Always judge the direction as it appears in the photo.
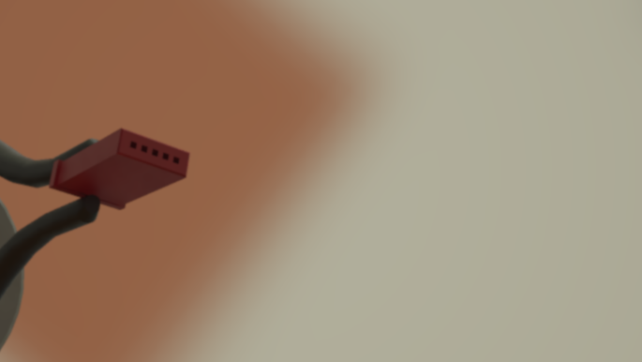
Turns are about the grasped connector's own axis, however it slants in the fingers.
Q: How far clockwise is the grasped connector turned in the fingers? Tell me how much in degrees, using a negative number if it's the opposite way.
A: +5.2
